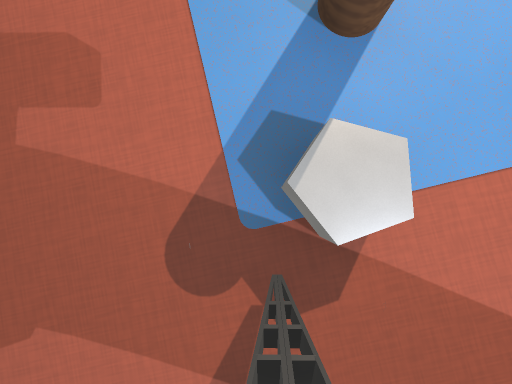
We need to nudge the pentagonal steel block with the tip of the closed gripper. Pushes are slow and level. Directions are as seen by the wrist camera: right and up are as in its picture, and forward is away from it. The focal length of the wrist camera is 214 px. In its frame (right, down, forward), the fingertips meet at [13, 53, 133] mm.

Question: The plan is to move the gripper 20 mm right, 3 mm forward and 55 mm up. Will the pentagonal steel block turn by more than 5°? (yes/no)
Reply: yes
